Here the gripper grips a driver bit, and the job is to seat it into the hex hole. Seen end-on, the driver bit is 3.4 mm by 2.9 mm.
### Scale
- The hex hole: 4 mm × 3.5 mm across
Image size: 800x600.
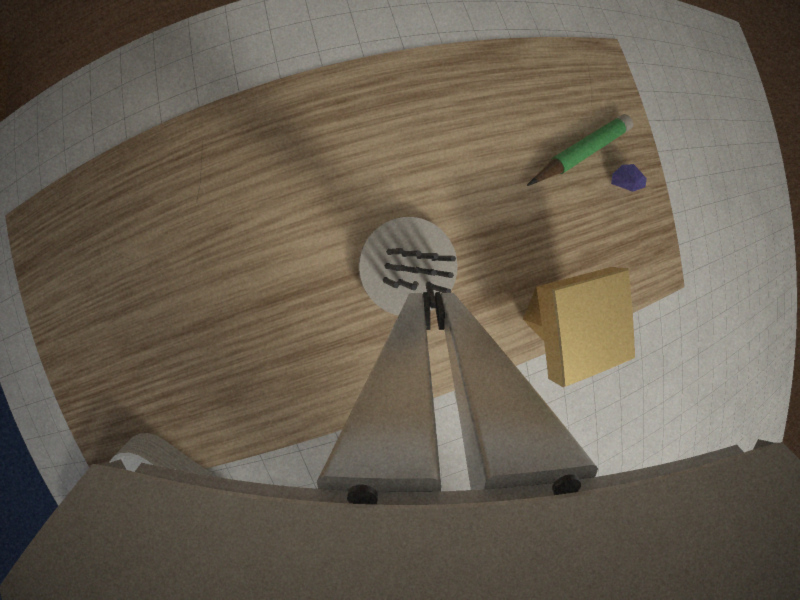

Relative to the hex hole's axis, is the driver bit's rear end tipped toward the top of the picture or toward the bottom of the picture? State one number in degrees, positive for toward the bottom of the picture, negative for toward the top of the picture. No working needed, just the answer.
8
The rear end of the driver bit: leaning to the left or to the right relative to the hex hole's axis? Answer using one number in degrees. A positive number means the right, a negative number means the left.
-11
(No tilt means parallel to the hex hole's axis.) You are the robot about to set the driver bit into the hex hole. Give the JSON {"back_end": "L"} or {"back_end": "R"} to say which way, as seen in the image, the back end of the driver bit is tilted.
{"back_end": "L"}
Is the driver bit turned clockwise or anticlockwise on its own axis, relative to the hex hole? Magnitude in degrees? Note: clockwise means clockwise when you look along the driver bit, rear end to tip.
Can't tell exactly from this view: somewhere between 15° clockwise and 27° anticlockwise. I'd look again from closer, or from another side.
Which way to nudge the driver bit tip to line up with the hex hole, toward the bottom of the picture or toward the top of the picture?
Down
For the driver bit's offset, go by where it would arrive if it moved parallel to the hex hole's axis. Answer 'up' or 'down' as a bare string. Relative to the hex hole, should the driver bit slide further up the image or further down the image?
down
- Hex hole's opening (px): (415, 283)
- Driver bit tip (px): (428, 284)
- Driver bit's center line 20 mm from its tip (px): (430, 292)
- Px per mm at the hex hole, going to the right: 1.6
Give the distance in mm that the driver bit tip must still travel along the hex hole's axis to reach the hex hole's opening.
Hard to tell from nearly end-on: roughly 11 to 35 mm. A side view would help.
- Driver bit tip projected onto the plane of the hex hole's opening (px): (416, 280)
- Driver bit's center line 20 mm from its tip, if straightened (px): (438, 287)
